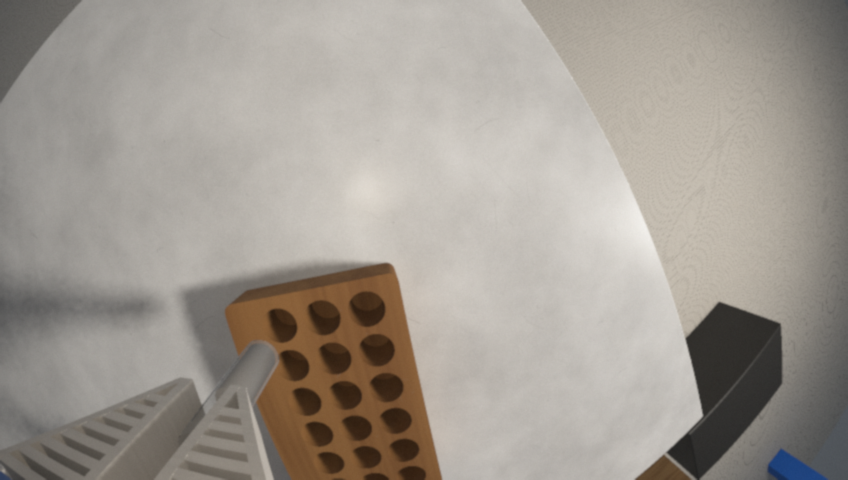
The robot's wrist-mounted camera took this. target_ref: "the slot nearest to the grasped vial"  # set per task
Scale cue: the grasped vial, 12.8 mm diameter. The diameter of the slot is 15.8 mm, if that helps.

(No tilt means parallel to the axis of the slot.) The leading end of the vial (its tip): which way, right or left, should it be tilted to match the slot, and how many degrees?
Left, 8°

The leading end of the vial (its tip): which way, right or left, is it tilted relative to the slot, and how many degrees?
Right, 8°

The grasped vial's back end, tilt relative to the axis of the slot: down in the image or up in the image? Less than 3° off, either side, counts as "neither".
Down

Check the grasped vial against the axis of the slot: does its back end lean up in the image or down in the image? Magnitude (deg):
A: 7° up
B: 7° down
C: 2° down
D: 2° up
B
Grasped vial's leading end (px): x=263, y=353
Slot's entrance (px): x=279, y=325
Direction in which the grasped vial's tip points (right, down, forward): [-0.02, -0.26, 0.96]
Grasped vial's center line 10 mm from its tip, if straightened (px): x=256, y=366
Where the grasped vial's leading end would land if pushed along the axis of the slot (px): x=280, y=327
